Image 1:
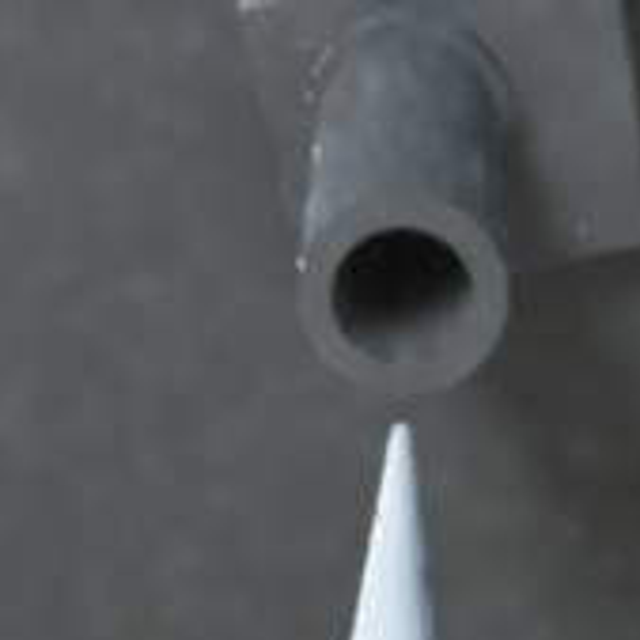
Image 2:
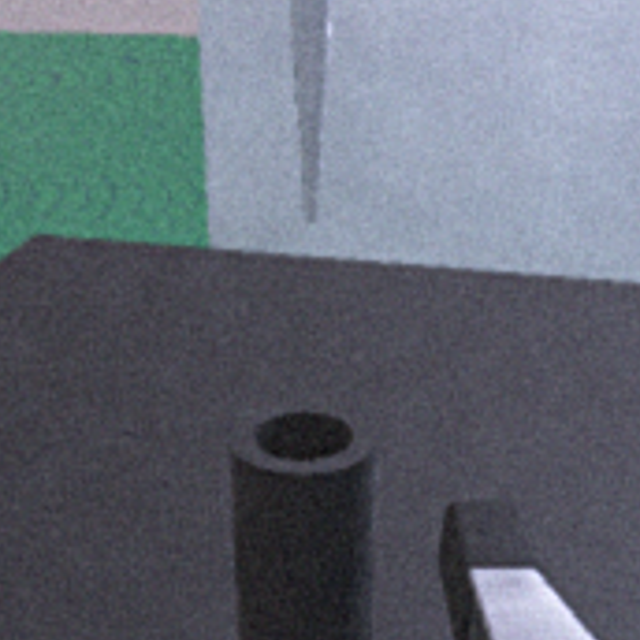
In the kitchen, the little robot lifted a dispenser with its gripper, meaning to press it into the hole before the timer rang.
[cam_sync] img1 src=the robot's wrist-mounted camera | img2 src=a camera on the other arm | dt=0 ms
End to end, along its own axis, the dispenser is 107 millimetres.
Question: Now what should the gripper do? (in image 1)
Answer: It's lined up and straight, so slide it straight in.
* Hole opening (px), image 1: (402, 297)
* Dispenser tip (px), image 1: (402, 432)
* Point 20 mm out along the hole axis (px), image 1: (399, 374)
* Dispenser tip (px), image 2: (311, 221)
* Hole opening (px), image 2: (303, 435)
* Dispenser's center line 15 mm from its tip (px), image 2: (311, 118)
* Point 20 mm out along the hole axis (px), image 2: (302, 321)
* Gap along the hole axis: 36.0 mm
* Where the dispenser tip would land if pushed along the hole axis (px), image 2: (311, 436)
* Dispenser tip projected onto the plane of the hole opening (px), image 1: (407, 287)
